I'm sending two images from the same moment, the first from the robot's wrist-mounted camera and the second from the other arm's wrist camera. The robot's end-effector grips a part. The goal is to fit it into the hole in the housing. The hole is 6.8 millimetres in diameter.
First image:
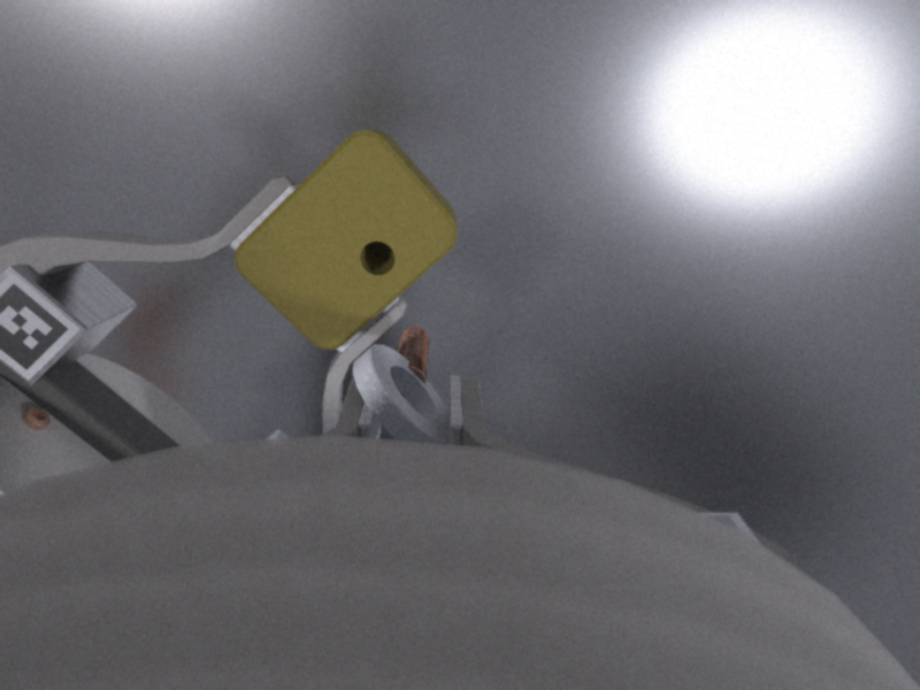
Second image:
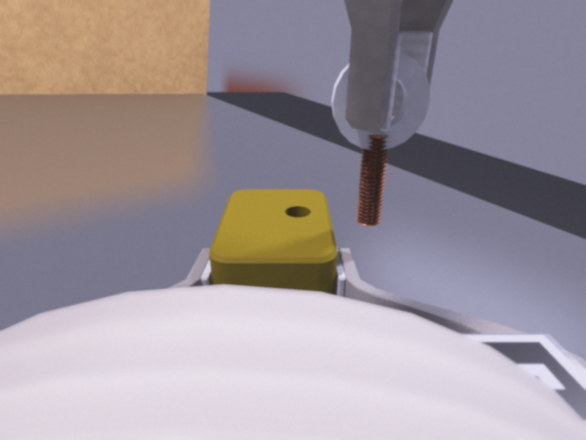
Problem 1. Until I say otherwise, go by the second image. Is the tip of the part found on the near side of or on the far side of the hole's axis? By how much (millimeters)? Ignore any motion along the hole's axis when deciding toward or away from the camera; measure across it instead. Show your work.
The second image: tip at (368, 221), hole at (297, 211)
The first image: tip at (415, 339), hole at (377, 258)
Let g be the gap along the axis, d the offset away from the second image's camera, and s the offset to the right in the second image
s ≈ 17.9 mm
In the second image it looks -2.3 mm out along the axis: 0.9 g + 0.43 d - 0.04 s = -2.3
In the first image it looks 11.2 mm out along the axis: 0.24 g - 0.86 d + 0.44 s = 11.2
Solving: g = 0.1 mm, d = -3.8 mm
=> 3.8 mm to the near side
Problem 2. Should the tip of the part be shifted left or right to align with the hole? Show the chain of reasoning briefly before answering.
Tip at (368, 221), hole at (297, 211)
Gap along the axis ≈ 0.2 mm
Pushed straight in, it lands at (367, 222)
Its miss has a component of 70.5 px right
Scale that way ≈ 3.95 px/mm
Offset = 70.5 / 3.95 = 17.8 mm
=> left
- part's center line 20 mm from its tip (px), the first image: (409, 377)
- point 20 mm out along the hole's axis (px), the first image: (364, 284)
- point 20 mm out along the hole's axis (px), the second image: (298, 135)
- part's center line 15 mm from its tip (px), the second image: (373, 163)
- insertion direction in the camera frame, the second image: [0.00, 0.89, 0.46]
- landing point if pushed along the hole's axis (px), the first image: (415, 339)
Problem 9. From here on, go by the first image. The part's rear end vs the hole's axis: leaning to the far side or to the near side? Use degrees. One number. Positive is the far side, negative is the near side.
0
